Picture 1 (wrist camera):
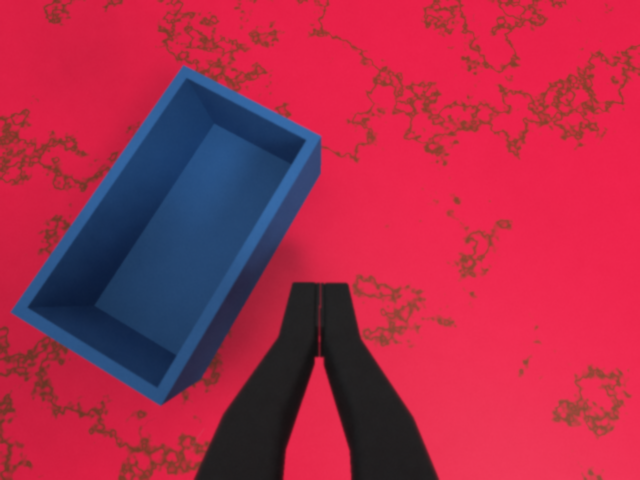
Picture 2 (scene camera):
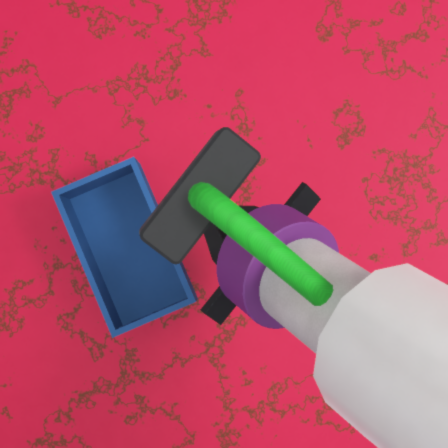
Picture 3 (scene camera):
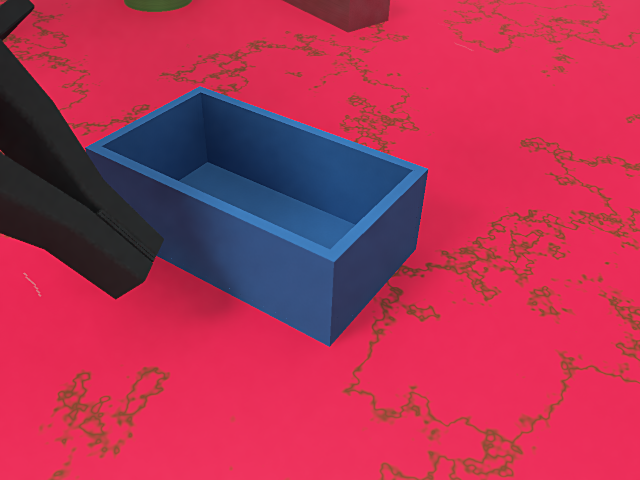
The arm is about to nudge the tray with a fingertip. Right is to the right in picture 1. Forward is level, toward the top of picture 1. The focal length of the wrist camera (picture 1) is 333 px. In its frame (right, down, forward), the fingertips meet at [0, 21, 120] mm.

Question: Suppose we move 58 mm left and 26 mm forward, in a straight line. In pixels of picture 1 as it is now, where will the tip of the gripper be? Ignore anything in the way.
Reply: [165, 227]

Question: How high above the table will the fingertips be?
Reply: 28 mm

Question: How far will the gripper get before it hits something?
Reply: About 18 mm
